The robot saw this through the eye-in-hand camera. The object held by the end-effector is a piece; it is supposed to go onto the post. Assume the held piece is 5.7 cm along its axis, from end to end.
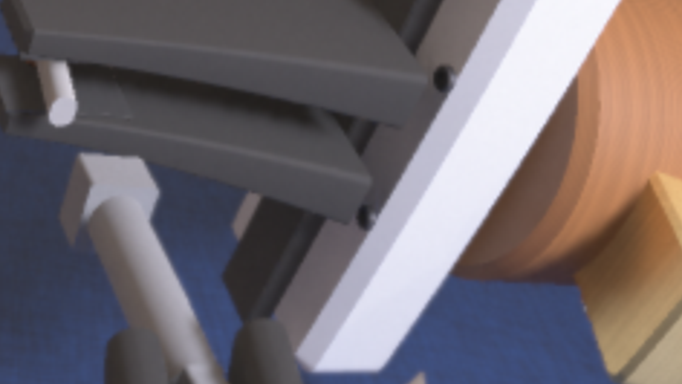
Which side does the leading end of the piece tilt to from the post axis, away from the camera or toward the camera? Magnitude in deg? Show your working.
If it were straight, the piece would be seen about 43° from end-on
It's seen about 39° from end-on
Its rear end leans 43 - 39 = 4° toward the camera, so its leading end points away from the camera
Final answer: Away, 4°
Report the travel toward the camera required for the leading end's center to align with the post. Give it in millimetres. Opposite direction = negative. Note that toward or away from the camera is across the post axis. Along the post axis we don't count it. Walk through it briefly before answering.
Leading end at (99,188), post at (63,111)
Gap along the axis ≈ 19.9 mm
Pushed straight on, it lands at (78,106)
Its miss has a component of 1.3 px toward the camera
Scale that way ≈ 4.88 px/mm
Offset = 1.3 / 4.88 = 0.3 mm
Final answer: -0.3
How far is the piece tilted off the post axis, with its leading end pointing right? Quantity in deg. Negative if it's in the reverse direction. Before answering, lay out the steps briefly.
Leading end at (99,188)
30 mm back along its center line: (162,323)
If it were straight, that would be at (136,341)
The difference has a component of 29.2 px right
At about 7.71 px/mm, that's 29.2 / 7.71 = 3.8 mm
Its rear end leans asin(3.8 / 30) = 7° that way, so its leading end points left
Final answer: -7
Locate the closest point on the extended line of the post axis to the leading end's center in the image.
(82,193)
